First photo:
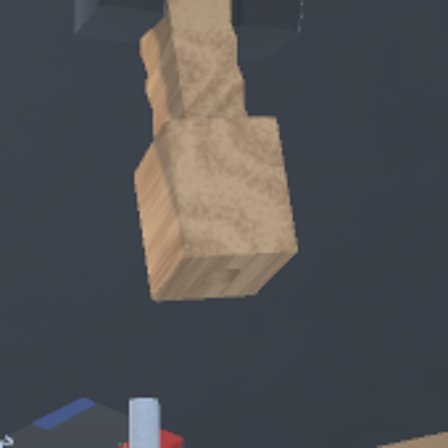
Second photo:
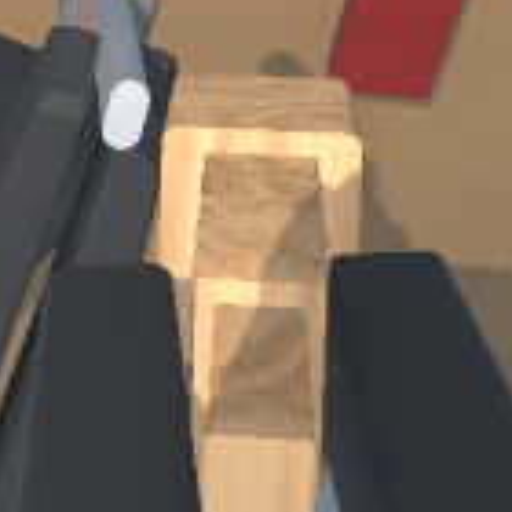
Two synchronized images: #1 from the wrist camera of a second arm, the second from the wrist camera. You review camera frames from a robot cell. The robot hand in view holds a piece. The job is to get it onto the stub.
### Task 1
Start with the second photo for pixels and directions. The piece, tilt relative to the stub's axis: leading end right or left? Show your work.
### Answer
Leading end at (259, 179)
50 mm back along its center line: (257, 438)
If it were straight, that would be at (362, 467)
The difference has a component of 94.6 px left
At about 17.53 px/mm, that's 94.6 / 17.53 = 5.4 mm
Its tail end leans asin(5.4 / 50) = 6° that way, so its leading end points right
Final answer: right
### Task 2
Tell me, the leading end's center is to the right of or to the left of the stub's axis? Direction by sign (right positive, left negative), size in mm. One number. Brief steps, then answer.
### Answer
Leading end at (259, 179), stub at (126, 115)
Gap along the axis ≈ 17.0 mm
Pushed straight on, it lands at (238, 120)
Its miss has a component of 107.3 px right
Scale that way ≈ 10.54 px/mm
Offset = 107.3 / 10.54 = 10.2 mm
Final answer: +10.2
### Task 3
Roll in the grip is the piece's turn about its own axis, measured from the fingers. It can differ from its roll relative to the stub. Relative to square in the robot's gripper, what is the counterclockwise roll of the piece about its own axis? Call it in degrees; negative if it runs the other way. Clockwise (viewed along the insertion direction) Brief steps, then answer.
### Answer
Across its leading end, its midline runs from (171, 174) to (347, 183)
Square in the fingers, that would run from (171, 180) to (347, 178)
So it's rolled about 4° clockwise
Final answer: -4
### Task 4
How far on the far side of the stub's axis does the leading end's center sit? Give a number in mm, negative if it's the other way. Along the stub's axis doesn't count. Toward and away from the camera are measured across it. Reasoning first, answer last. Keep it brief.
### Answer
The second photo: leading end at (259, 179), stub at (126, 115)
The first photo: leading end at (222, 277), stub at (143, 403)
Let g be the gap along the axis, d the offset away from the second photo's camera, and s the offset to the right in the second photo
s ≈ 10.2 mm
In the second photo it looks 6.9 mm out along the axis: 0.29 g + 0.95 d - 0.1 s = 6.9
In the first photo it looks 16.1 mm out along the axis: 0.98 g + 0.18 d - 0.1 s = 16.1
Solving: g = 16.9 mm, d = 3.2 mm
Final answer: +3.2
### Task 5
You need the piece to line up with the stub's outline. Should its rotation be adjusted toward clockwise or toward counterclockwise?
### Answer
It should be adjusted toward clockwise.
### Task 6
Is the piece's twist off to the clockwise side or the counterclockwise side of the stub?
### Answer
counterclockwise
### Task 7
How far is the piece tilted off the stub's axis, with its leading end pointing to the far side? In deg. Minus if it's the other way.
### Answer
+3
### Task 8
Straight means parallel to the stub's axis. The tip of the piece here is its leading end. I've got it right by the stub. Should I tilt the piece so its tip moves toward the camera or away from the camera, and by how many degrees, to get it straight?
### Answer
Tip toward the camera, 3°
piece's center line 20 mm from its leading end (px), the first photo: (200, 131)
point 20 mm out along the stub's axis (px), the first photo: (141, 250)
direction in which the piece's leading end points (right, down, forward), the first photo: [0.14, 0.98, -0.14]
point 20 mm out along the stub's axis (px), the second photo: (136, 184)
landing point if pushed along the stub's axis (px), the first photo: (225, 406)
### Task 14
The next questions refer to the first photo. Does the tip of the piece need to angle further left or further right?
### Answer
Further left
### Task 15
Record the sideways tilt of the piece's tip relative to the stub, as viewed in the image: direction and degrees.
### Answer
Right, 7°
